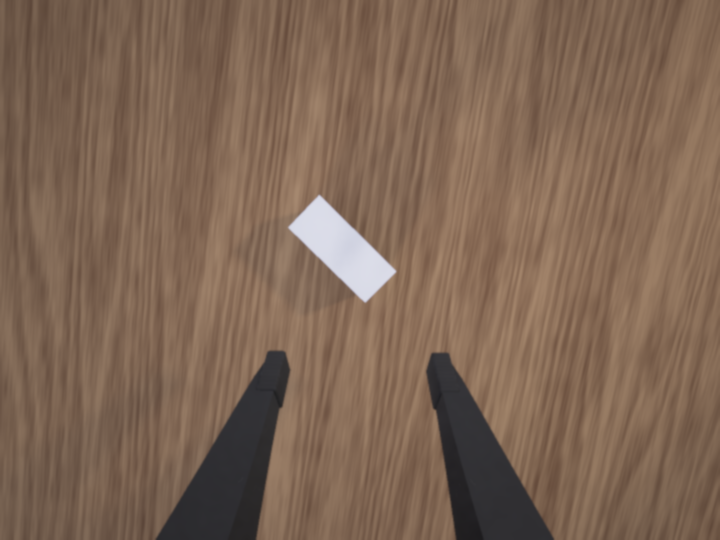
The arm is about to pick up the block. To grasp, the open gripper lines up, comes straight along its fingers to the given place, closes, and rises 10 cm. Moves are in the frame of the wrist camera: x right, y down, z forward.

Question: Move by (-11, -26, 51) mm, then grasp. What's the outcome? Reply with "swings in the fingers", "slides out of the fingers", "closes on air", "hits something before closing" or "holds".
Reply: slides out of the fingers

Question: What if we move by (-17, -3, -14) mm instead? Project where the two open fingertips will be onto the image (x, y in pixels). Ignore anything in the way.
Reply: (233, 364) and (391, 365)

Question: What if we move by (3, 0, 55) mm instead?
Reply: (315, 332) and (412, 333)

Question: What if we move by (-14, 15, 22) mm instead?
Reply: (271, 376) and (389, 378)

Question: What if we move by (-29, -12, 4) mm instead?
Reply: (226, 330) and (361, 331)

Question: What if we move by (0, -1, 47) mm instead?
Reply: (308, 333) and (409, 334)

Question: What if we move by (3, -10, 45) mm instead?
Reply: (313, 319) and (415, 320)

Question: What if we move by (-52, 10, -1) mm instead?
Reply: (166, 383) and (307, 385)
